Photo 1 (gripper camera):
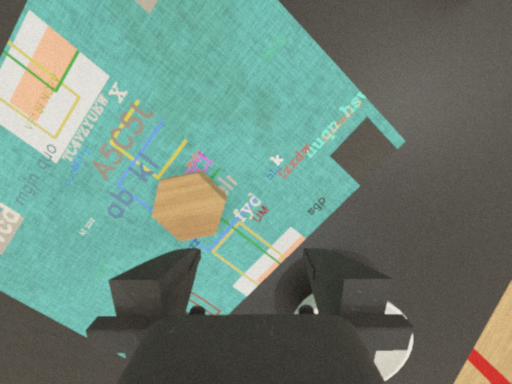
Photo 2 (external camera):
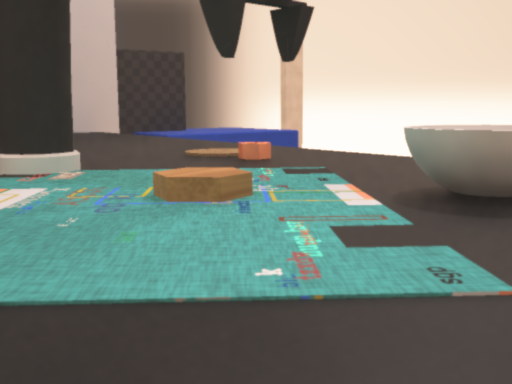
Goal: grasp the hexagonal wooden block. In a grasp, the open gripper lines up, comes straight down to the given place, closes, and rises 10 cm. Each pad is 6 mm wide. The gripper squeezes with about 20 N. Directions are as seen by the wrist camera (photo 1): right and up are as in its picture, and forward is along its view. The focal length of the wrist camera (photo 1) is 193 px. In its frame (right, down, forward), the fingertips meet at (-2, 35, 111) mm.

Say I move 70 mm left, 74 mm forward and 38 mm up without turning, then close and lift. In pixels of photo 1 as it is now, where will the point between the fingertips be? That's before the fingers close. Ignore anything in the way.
(181, 189)

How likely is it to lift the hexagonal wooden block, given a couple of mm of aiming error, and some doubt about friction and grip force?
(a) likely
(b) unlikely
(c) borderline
b
